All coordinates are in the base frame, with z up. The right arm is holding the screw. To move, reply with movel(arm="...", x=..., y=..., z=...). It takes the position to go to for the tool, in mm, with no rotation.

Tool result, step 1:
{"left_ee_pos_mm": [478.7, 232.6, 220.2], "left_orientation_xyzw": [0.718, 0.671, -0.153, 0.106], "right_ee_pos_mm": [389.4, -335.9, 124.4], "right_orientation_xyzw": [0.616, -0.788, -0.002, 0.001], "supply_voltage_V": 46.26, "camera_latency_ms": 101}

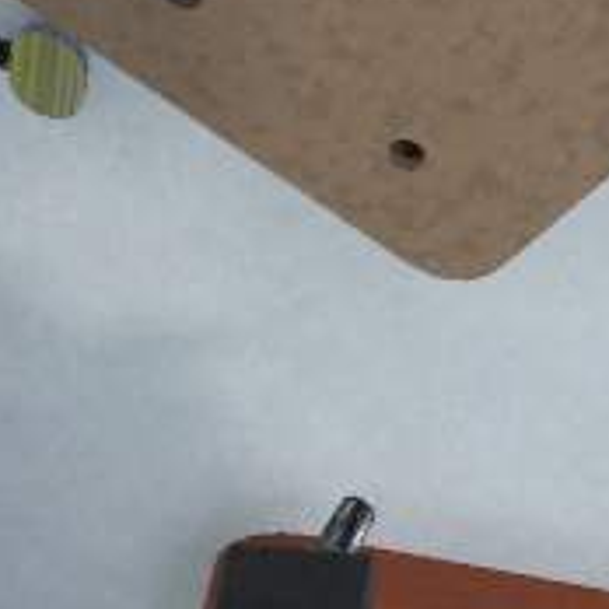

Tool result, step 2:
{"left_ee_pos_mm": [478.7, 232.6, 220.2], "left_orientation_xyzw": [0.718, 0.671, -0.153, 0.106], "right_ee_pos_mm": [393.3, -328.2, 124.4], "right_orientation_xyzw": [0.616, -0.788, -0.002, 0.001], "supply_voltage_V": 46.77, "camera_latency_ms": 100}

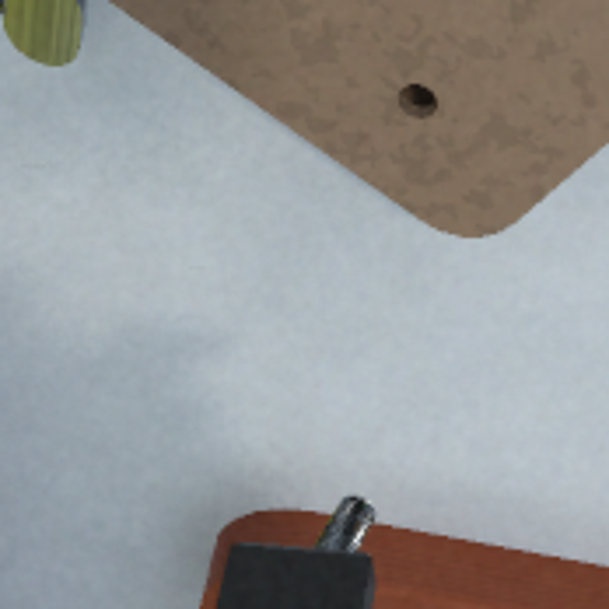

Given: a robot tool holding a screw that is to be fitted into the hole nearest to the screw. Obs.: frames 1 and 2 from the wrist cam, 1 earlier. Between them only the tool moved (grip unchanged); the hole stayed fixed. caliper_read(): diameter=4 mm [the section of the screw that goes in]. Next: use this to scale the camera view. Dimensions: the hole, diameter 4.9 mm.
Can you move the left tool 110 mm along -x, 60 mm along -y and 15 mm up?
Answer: movel(arm="left", x=368.7, y=172.6, z=235.2)
